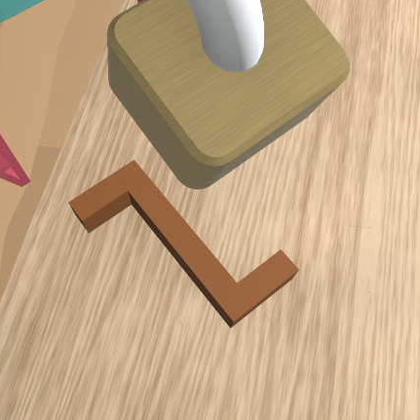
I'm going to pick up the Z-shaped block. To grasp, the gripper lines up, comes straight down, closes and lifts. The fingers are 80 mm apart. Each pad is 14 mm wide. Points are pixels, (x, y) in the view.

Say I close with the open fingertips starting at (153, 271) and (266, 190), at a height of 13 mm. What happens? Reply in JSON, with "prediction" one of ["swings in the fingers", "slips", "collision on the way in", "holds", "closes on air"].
{"prediction": "holds"}
